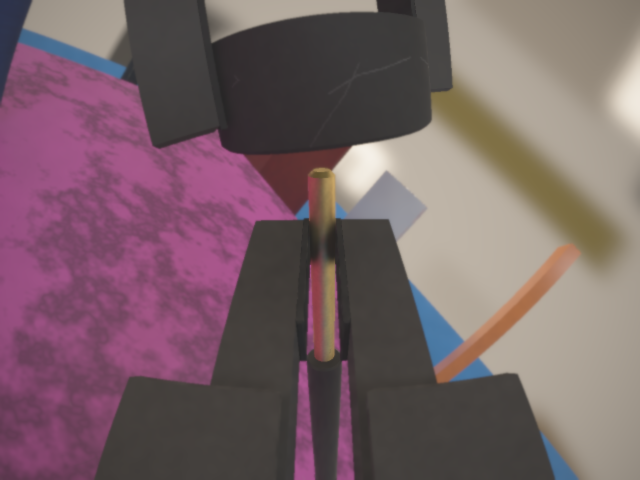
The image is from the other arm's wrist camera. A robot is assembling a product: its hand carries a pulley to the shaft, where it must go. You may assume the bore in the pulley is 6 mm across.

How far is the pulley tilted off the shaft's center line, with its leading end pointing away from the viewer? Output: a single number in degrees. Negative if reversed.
4
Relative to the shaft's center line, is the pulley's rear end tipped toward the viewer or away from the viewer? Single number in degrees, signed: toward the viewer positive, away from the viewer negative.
4
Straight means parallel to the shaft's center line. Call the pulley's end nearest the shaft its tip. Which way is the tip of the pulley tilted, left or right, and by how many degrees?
Right, 7 degrees
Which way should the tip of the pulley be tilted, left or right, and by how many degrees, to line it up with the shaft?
Left, 7 degrees
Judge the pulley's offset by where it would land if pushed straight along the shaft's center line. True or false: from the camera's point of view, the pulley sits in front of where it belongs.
True
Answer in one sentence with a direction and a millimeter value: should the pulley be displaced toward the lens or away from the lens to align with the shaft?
It should be displaced 2 mm away from the lens.
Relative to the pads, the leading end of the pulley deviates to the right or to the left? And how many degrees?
0 degrees
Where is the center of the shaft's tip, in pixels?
[321, 169]
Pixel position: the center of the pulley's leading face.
[325, 127]
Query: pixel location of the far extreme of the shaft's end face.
[321, 168]
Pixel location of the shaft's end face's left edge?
[312, 170]
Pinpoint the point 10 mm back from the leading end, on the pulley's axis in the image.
[319, 77]
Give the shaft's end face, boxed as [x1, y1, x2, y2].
[312, 168, 330, 171]
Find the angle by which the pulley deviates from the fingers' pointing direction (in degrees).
0
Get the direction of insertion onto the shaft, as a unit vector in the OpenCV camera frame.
[0.02, 0.90, 0.43]
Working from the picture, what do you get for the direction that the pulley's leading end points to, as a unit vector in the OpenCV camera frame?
[0.13, 0.86, 0.49]
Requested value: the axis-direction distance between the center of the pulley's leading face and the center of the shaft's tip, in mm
9
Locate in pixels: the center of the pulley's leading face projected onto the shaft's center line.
[320, 126]
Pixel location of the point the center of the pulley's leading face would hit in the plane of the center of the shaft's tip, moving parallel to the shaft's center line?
[326, 171]
